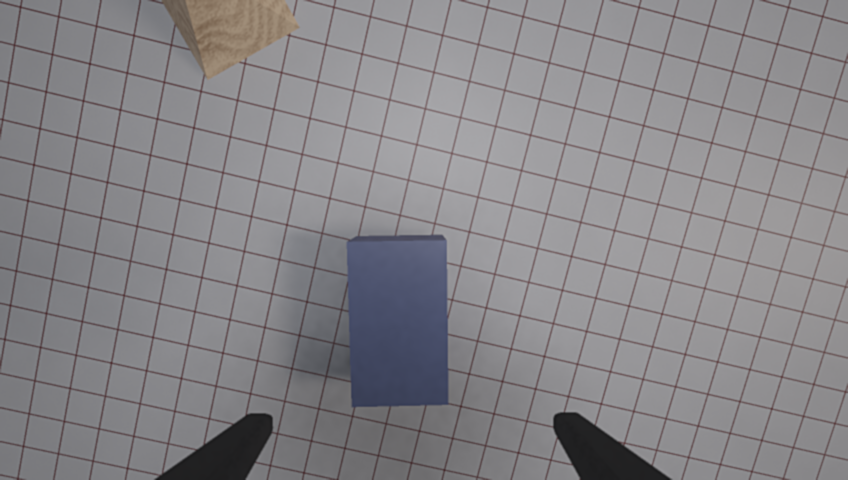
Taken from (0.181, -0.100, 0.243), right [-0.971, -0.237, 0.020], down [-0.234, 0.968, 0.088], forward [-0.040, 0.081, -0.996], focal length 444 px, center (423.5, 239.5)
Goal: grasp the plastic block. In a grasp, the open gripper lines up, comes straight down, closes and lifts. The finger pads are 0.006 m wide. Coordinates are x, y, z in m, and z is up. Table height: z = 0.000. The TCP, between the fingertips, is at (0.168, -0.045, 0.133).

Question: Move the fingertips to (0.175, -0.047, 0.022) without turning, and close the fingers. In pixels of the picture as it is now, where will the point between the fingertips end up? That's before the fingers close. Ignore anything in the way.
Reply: (400, 307)

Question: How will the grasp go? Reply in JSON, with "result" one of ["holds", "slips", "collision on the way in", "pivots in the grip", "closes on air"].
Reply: {"result": "holds"}

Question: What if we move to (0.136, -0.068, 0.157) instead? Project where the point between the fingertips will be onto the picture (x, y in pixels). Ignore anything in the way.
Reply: (593, 411)

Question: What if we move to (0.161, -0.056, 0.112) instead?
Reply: (443, 358)

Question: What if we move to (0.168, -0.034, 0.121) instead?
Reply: (404, 439)
